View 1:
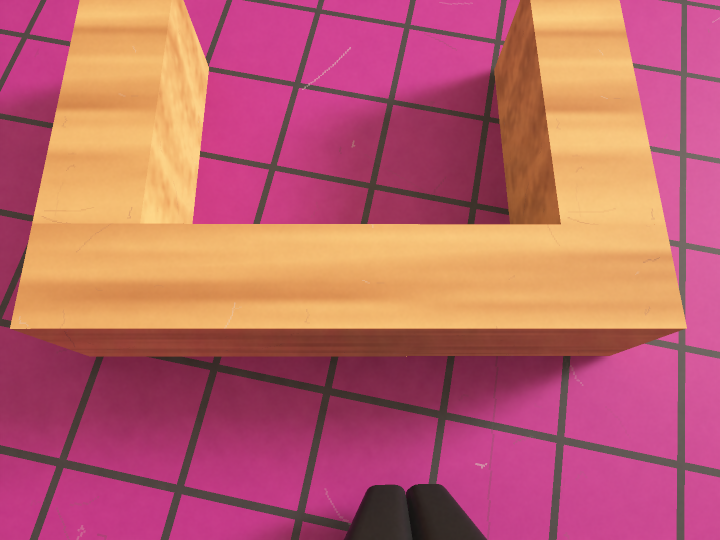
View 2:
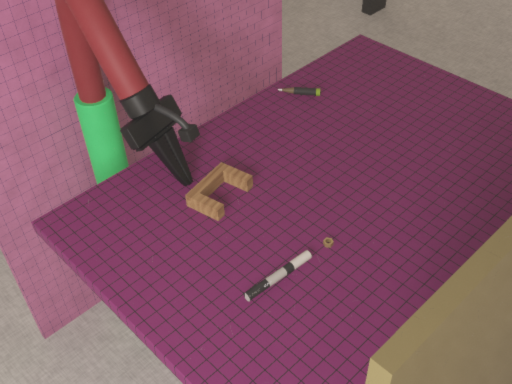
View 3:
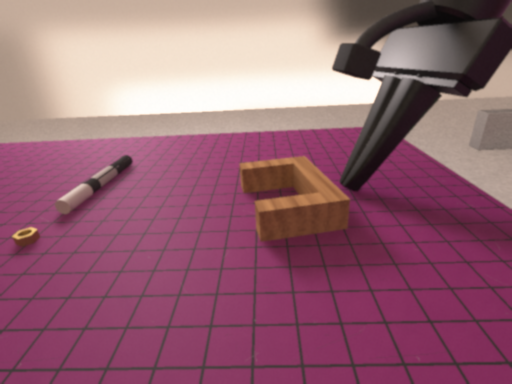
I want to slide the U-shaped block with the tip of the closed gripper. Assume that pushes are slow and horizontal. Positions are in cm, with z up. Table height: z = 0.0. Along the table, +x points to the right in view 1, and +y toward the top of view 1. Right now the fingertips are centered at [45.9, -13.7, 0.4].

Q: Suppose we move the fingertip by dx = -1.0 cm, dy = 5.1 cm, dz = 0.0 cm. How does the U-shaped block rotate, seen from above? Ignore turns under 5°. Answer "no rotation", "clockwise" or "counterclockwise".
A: no rotation

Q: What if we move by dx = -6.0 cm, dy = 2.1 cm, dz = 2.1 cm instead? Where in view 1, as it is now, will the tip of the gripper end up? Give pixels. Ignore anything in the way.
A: [53, 400]
